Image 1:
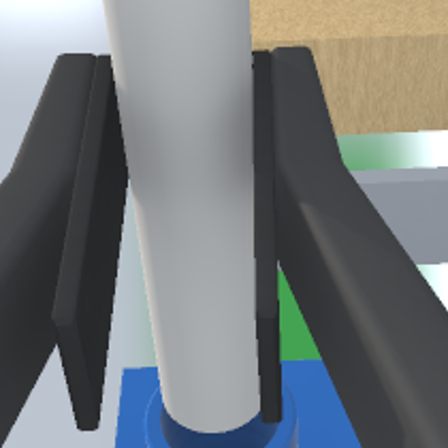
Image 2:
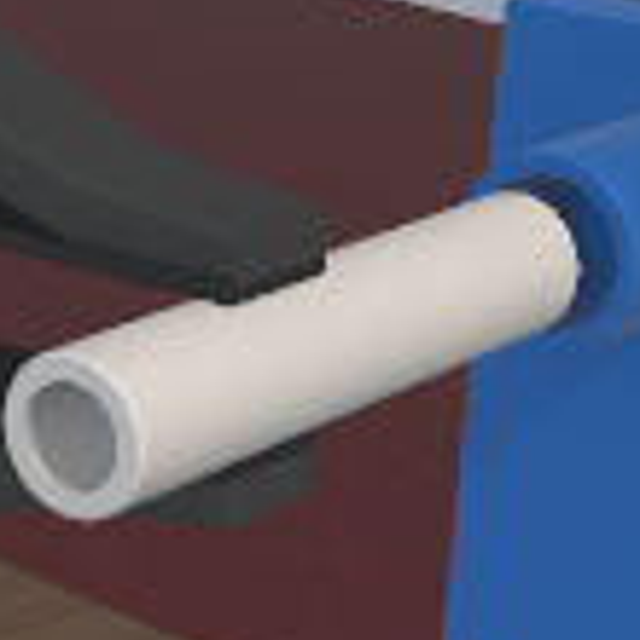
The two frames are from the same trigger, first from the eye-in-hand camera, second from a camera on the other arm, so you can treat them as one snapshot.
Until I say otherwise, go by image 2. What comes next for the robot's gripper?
It's lined up and straight, so slide it straight in.

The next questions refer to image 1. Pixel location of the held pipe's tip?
[215, 388]

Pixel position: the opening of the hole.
[220, 414]

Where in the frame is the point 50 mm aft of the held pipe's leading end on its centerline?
[183, 64]

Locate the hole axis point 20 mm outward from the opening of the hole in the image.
[208, 311]

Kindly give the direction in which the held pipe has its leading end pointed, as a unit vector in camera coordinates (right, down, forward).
[0.01, 0.76, 0.65]

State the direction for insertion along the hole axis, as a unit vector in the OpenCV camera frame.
[0.02, 0.76, 0.65]

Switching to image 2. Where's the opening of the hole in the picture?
[543, 255]

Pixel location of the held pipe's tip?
[514, 263]

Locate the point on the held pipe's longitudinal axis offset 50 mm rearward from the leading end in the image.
[210, 382]

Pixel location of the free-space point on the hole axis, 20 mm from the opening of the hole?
[436, 295]

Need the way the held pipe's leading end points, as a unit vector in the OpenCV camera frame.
[0.53, -0.34, 0.78]

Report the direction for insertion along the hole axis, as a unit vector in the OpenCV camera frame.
[0.53, -0.33, 0.78]

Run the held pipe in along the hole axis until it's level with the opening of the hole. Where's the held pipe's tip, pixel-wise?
[543, 252]

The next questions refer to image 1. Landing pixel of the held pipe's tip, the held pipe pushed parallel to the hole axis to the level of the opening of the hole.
[218, 415]

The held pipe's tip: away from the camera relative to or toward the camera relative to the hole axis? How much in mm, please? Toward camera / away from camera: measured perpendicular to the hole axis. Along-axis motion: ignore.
0 mm
